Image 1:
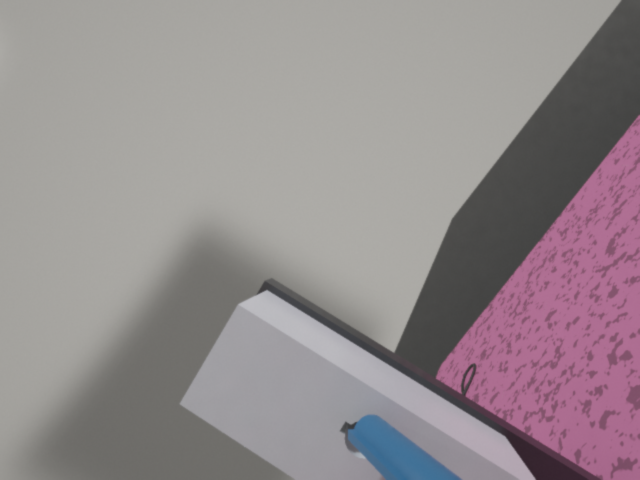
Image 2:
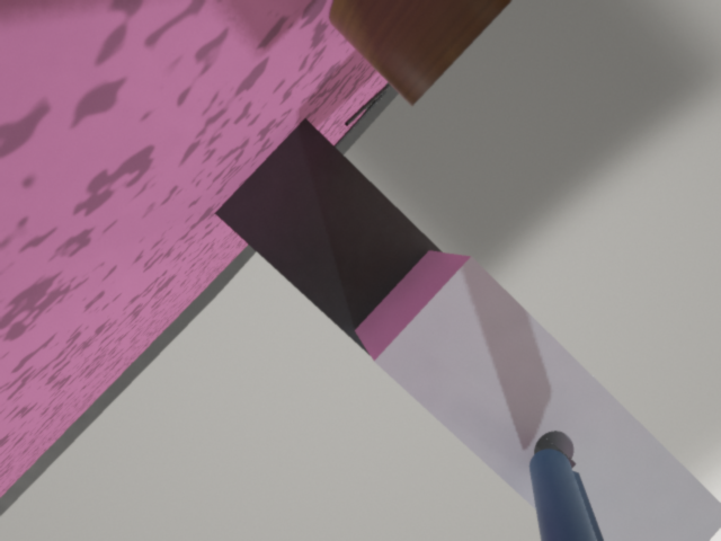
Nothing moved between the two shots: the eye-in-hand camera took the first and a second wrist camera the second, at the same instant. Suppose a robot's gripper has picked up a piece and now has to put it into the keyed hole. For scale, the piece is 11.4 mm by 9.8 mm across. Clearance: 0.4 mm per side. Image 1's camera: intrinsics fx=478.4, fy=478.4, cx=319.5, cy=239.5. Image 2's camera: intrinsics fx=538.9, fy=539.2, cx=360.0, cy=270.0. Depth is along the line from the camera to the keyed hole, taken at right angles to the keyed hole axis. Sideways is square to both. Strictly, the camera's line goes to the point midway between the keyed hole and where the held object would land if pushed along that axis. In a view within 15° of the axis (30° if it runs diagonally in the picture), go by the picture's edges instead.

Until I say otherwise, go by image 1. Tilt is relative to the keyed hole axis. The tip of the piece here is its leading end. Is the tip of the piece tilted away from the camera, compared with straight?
Yes

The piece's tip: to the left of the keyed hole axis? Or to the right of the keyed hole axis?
right

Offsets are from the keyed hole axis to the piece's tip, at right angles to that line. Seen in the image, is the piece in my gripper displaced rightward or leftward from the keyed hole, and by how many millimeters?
Rightward, 1.9 mm

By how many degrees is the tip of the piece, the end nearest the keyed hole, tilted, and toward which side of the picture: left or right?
20° to the left

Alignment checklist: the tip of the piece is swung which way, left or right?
left

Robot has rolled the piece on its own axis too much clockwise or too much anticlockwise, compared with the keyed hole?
anticlockwise

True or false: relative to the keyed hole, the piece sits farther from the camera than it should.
False

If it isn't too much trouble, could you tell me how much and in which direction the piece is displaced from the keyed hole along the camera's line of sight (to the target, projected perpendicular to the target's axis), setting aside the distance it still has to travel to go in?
3.3 mm toward the camera
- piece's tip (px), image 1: (370, 432)
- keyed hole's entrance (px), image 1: (363, 439)
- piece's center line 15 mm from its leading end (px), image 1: (392, 452)
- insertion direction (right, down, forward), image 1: [0.10, 0.00, 1.00]
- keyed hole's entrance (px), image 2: (554, 451)
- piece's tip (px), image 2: (550, 468)
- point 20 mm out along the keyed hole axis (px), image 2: (598, 489)
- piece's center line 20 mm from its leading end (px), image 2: (560, 508)
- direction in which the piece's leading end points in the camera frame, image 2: [0.24, -0.06, 0.97]
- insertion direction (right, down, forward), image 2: [-0.12, -0.07, 0.99]
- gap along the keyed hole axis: 0.34 cm
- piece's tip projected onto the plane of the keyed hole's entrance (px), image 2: (543, 462)
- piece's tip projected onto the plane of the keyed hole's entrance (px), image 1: (370, 427)

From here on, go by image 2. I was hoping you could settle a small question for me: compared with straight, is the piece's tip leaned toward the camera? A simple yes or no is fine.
No
